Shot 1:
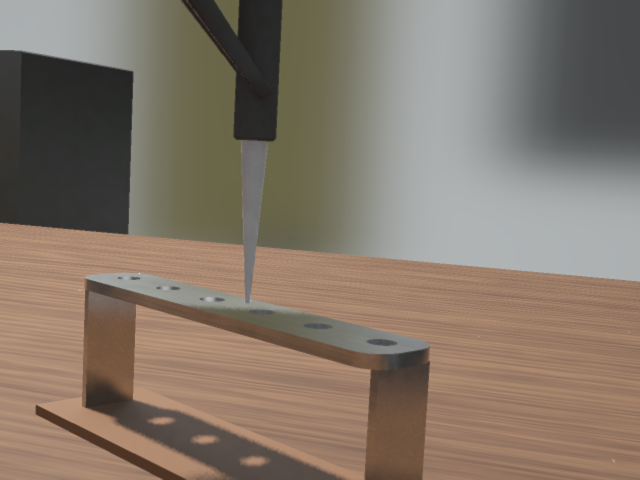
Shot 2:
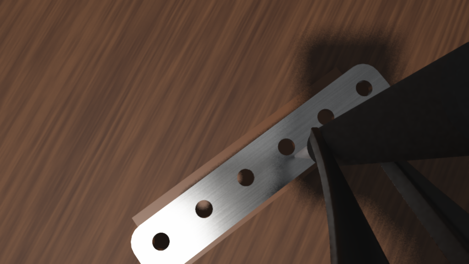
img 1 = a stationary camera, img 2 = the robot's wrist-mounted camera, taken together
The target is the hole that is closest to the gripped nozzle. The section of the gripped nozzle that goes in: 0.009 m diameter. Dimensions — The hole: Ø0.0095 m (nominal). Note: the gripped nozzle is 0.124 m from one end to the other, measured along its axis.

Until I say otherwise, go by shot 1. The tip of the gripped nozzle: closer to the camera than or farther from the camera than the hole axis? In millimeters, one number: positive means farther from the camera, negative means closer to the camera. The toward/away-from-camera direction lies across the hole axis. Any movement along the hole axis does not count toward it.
-4.7

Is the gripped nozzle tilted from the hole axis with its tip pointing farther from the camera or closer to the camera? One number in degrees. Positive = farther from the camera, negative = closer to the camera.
-1

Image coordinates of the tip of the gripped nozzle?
[247, 302]

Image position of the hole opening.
[261, 311]

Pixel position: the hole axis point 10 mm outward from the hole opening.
[263, 283]

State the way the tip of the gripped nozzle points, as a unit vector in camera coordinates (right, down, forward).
[-0.05, 0.99, 0.09]

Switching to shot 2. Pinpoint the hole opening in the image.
[286, 146]

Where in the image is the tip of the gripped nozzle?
[296, 156]

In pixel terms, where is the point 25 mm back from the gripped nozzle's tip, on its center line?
[307, 152]

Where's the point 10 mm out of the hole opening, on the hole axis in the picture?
[289, 145]

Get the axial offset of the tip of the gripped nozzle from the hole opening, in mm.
3.8

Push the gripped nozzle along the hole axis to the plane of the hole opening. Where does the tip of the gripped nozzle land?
[294, 156]

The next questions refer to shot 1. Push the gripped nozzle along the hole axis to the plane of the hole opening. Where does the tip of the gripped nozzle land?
[246, 313]
